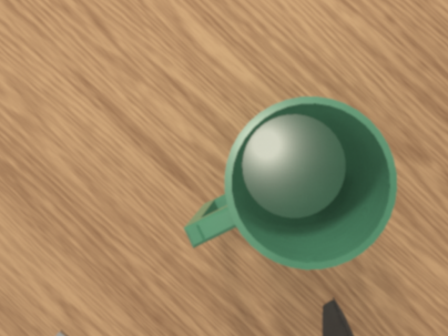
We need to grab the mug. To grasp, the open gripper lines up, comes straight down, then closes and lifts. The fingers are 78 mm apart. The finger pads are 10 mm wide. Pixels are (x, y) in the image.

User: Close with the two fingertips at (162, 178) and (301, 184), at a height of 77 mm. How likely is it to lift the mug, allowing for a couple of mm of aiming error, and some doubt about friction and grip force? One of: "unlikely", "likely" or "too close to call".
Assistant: likely
